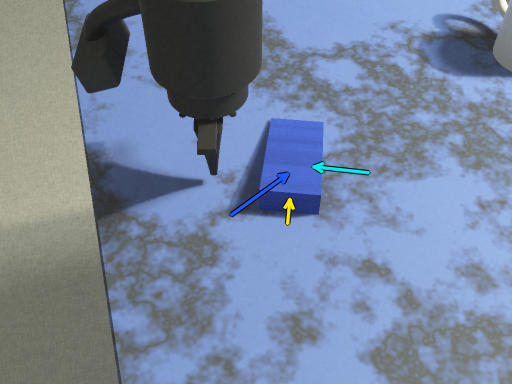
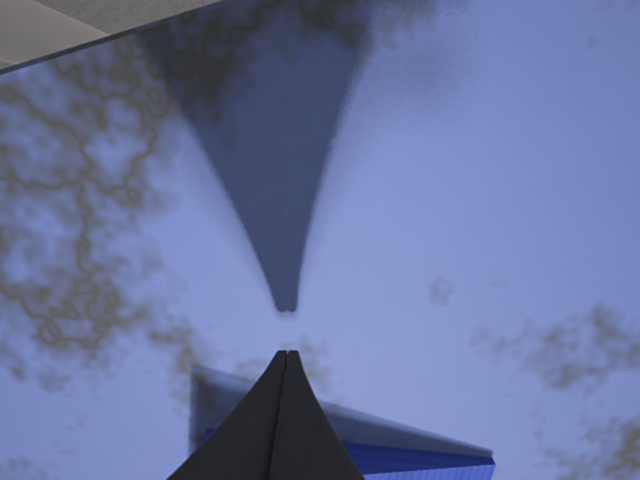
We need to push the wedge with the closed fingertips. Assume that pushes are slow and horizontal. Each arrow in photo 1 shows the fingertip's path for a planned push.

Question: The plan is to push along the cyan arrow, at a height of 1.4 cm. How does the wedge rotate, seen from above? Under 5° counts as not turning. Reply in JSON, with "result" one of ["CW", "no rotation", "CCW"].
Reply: {"result": "no rotation"}
